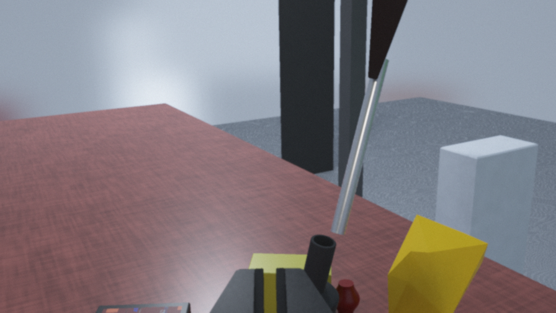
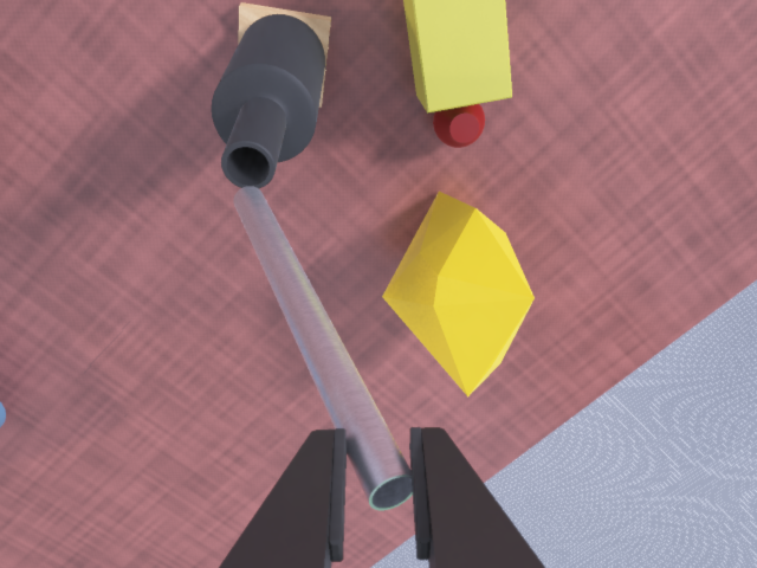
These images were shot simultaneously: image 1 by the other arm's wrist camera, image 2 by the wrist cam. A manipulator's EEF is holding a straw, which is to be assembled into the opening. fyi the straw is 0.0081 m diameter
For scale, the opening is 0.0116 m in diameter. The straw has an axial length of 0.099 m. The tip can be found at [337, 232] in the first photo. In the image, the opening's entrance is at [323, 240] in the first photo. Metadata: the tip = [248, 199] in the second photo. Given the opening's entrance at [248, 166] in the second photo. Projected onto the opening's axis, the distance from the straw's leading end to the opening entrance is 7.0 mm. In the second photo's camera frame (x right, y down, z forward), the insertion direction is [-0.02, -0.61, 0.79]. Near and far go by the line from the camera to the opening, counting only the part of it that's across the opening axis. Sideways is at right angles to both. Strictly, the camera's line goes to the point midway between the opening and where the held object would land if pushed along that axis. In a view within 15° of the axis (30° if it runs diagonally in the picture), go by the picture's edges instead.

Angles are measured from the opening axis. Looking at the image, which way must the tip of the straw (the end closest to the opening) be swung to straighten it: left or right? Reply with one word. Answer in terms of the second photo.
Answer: right
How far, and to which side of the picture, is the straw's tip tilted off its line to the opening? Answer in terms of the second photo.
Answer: 20° to the left
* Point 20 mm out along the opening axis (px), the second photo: [236, 204]
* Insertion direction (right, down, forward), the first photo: [-0.17, 0.92, 0.36]
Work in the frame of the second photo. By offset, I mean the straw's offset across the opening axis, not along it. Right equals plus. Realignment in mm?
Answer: -2.7 mm
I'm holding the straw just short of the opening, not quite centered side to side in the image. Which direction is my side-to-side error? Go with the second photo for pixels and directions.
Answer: Rightward.
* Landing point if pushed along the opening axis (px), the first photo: [334, 243]
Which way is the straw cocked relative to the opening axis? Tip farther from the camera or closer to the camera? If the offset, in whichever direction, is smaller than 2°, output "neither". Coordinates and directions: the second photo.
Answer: Farther
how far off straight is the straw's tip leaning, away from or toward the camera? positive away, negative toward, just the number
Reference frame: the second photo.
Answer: +9°
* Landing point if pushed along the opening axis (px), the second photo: [252, 187]
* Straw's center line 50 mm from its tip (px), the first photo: [359, 144]
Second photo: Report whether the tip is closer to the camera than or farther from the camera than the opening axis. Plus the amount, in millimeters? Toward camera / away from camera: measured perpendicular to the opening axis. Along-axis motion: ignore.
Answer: Farther, 5.7 mm
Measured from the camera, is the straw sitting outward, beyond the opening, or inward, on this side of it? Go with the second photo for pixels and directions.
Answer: Outward
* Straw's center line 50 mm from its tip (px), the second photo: [302, 308]
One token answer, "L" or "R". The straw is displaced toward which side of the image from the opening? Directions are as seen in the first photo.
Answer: R
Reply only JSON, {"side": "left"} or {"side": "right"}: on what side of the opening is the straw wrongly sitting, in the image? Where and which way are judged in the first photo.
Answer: {"side": "right"}
